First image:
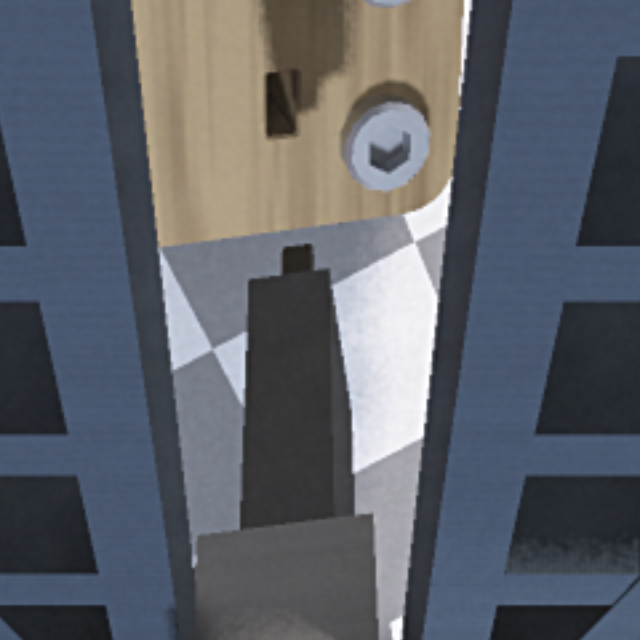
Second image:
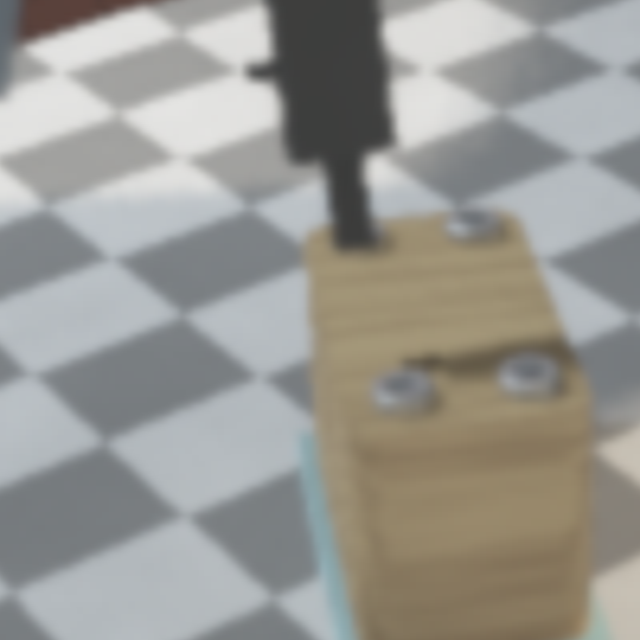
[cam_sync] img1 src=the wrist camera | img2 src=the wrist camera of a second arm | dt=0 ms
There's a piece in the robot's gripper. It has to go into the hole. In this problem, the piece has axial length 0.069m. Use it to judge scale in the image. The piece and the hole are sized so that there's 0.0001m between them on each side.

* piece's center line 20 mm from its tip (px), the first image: (301, 452)
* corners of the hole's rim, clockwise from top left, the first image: (265, 74), (297, 70), (298, 133), (266, 137)
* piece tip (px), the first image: (301, 272)

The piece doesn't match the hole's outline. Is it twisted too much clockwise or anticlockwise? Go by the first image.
anticlockwise

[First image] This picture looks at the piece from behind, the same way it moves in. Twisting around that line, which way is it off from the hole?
Counterclockwise.

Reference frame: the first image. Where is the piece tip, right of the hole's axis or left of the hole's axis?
left

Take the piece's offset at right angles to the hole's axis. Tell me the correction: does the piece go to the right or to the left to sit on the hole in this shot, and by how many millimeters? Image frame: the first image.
To the right, 2.1 millimeters

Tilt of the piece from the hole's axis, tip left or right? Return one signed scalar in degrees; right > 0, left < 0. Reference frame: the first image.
+16
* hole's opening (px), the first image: (282, 104)

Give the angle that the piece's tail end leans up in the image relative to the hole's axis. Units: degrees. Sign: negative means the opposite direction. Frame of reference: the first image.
-3

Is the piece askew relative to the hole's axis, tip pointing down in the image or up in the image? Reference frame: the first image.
up
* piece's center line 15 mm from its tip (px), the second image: (334, 91)
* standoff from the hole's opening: 11.7 mm
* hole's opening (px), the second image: (425, 360)
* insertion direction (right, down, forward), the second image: [-0.03, 0.89, 0.45]
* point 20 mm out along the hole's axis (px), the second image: (418, 173)

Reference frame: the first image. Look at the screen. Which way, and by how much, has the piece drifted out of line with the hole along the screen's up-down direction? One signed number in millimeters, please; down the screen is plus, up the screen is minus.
+5.9 mm

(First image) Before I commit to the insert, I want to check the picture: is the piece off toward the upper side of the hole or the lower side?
It's off toward the lower side in the picture.
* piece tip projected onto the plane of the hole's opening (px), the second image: (360, 356)
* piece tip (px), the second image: (355, 248)
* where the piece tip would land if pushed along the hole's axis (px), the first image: (252, 196)

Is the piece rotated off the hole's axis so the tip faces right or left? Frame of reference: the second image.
right

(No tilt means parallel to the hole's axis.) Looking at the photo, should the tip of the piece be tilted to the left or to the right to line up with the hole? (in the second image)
To the left.
